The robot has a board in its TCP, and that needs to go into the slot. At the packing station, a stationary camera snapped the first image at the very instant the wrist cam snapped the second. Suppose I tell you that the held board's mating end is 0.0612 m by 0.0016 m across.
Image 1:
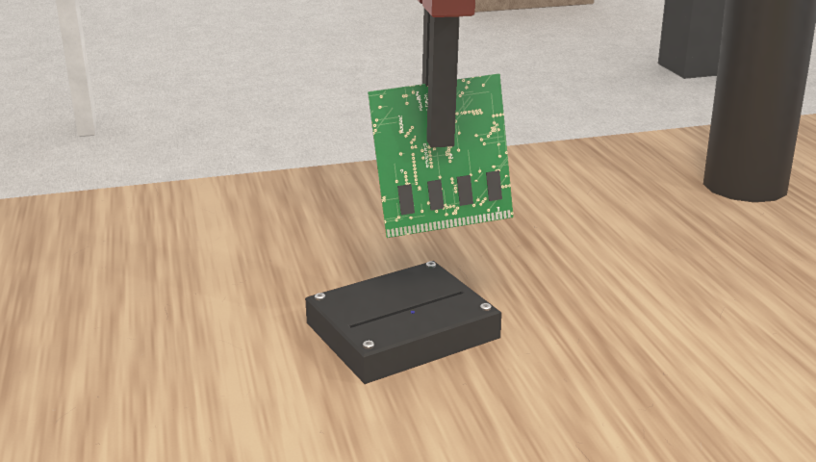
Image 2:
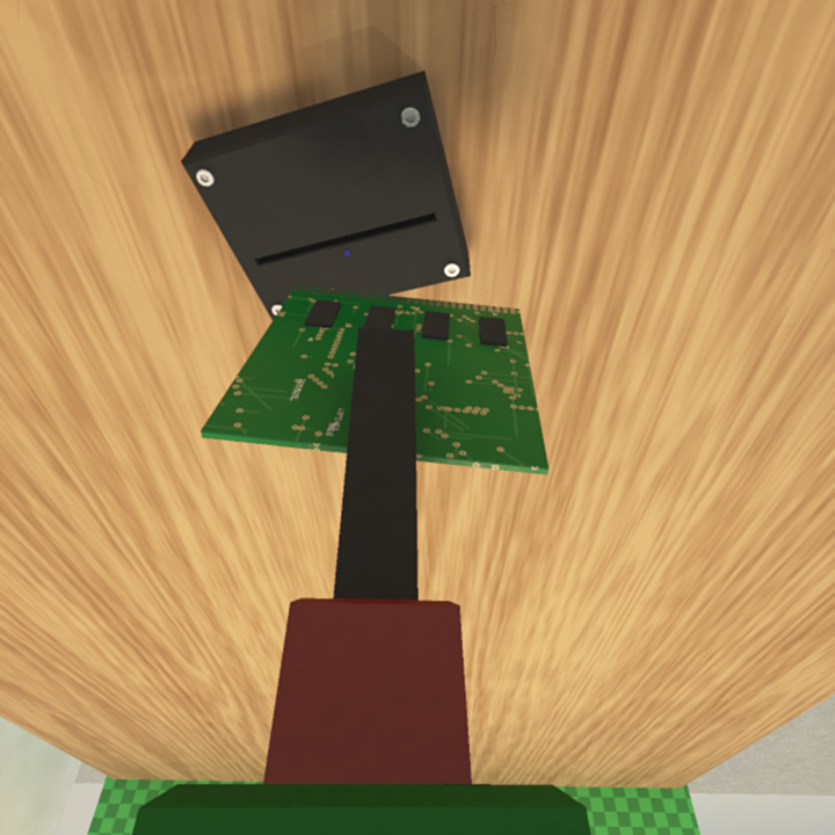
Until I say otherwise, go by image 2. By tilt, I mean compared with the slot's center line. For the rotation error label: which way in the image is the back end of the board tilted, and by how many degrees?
Left, 5°
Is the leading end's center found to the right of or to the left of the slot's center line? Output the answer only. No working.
Right
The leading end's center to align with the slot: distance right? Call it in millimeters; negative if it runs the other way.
-21.0
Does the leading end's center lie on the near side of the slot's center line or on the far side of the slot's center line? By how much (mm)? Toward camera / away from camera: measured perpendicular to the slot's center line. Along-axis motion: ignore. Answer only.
Near side, 7.8 mm
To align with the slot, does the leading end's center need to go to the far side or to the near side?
Far side
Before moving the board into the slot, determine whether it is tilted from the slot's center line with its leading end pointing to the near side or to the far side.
Far side
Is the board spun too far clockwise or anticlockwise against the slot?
clockwise
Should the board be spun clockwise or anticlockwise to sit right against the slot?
anticlockwise
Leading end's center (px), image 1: (450, 227)
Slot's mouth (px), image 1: (407, 308)
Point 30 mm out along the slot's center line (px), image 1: (407, 252)
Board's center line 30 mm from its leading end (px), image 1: (443, 164)
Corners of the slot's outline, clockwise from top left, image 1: (350, 324), (460, 290), (462, 292), (352, 326)
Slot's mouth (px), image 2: (342, 240)
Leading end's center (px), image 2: (407, 299)
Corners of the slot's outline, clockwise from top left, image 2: (255, 259), (433, 214), (434, 220), (259, 265)
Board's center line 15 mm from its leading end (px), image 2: (402, 323)
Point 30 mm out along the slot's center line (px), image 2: (331, 295)
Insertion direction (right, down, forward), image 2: [0.01, -0.73, 0.68]
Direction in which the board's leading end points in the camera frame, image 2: [0.07, -0.56, 0.82]
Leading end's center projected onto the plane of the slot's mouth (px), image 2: (410, 228)
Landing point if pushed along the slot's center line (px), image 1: (449, 297)
